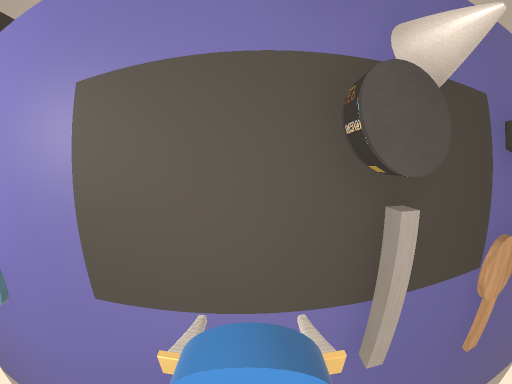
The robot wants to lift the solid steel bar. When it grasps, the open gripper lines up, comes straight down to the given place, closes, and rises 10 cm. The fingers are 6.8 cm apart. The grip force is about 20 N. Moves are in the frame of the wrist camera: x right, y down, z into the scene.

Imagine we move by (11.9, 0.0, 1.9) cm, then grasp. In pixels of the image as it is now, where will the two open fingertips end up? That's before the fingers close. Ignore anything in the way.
(351, 301) and (412, 289)

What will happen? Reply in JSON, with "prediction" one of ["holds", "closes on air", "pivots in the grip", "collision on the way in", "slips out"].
{"prediction": "holds"}
